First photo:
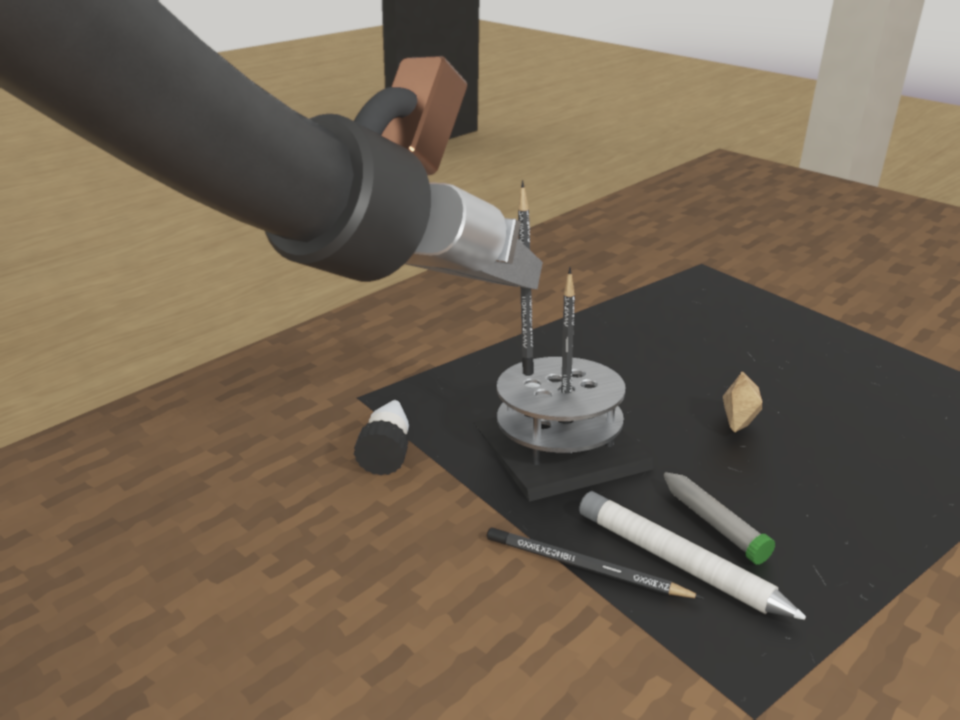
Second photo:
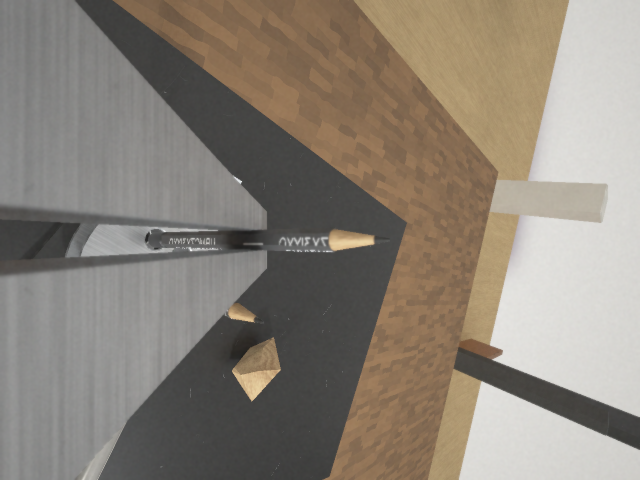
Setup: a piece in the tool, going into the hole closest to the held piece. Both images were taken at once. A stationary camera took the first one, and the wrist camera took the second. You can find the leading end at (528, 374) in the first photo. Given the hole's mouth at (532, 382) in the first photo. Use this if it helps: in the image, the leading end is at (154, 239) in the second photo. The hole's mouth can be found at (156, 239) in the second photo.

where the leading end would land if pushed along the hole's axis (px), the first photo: (528, 385)

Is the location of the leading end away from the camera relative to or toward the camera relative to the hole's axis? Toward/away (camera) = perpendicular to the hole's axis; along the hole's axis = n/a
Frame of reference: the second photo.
toward
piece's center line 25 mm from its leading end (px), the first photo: (527, 336)
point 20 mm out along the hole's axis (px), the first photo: (532, 354)
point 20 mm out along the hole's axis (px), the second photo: (175, 243)
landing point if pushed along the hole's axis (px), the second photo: (148, 238)
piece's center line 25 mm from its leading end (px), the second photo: (184, 239)
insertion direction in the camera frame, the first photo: [0.02, 0.90, 0.44]

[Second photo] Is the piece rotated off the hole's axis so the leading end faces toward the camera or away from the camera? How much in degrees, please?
3.8 degrees toward

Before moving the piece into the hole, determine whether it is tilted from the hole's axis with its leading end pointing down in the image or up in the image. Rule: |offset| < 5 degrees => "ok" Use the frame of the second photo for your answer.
down

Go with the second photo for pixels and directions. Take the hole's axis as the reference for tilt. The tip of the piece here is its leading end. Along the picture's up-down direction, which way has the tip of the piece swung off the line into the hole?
Downward

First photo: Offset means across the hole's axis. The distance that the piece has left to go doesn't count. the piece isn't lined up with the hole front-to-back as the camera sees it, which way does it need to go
back, away from the camera

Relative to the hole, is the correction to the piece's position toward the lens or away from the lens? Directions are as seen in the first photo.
Away from the lens
